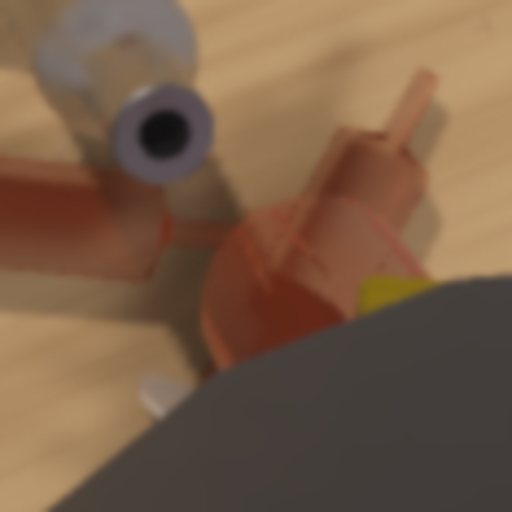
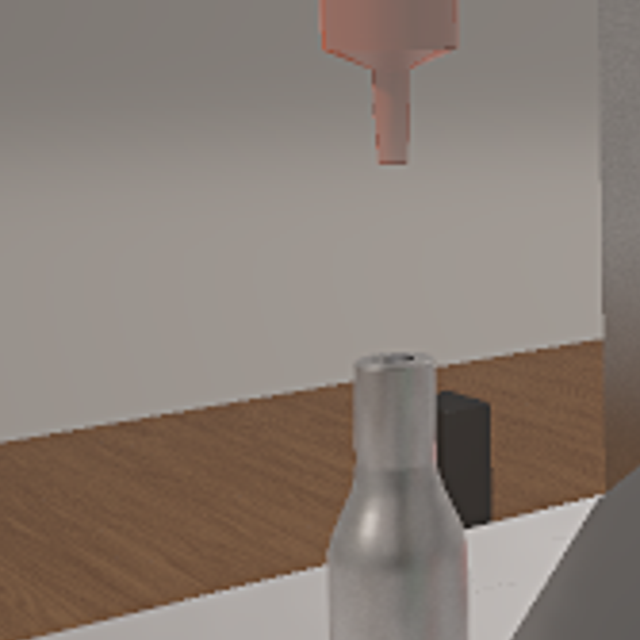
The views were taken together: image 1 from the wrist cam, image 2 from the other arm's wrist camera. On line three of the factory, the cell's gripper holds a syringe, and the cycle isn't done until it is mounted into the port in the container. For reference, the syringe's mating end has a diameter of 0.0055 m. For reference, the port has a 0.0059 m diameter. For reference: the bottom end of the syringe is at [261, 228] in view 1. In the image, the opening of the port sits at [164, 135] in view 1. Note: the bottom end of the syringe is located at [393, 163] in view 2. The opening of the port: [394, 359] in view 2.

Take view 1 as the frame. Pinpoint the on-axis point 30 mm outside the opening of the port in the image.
[227, 237]
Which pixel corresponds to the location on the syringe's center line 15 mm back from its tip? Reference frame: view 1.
[302, 289]
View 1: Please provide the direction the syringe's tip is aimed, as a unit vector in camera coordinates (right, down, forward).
[-0.31, -0.27, 0.91]
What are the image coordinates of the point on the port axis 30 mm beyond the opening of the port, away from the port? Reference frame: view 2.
[389, 154]
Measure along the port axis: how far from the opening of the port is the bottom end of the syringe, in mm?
28.3 mm
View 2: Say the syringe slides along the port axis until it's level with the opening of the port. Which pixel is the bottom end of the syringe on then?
[397, 354]
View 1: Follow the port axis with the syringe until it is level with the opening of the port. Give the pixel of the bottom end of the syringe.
[198, 133]
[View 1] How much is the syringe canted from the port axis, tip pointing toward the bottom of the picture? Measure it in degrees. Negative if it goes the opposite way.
0
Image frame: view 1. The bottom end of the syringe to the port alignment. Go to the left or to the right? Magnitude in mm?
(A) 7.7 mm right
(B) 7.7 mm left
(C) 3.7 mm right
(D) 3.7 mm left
D
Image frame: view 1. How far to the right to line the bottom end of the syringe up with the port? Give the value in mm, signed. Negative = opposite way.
-3.7
